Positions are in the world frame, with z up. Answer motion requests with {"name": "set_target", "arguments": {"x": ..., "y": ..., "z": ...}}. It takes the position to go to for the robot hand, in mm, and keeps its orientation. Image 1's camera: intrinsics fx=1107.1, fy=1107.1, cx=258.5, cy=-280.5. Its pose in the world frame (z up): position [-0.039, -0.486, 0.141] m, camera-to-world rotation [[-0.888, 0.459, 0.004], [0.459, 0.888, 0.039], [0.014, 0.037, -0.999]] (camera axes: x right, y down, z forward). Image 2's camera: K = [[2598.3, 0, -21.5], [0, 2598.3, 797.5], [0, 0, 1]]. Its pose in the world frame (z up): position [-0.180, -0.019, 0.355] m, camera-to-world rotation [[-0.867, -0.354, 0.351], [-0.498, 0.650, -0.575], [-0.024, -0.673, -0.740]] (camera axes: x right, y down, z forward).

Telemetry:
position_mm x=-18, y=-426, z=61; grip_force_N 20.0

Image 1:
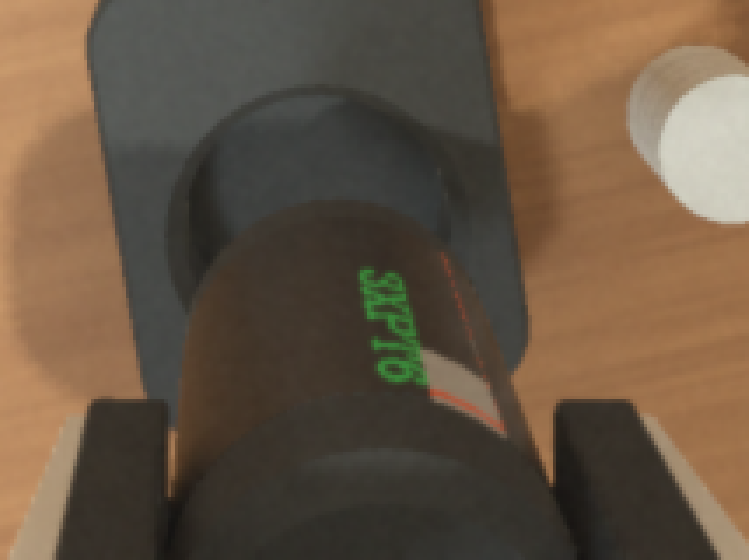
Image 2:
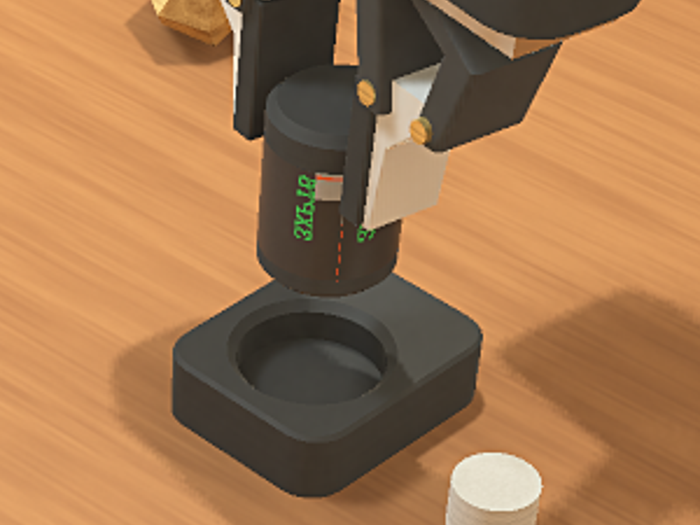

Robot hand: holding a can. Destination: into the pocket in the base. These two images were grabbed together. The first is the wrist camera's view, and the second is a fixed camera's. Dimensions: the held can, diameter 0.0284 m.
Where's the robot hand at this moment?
x=-18, y=-426, z=61

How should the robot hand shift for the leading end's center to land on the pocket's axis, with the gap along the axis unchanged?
{"name": "set_target", "arguments": {"x": -17, "y": -425, "z": 61}}
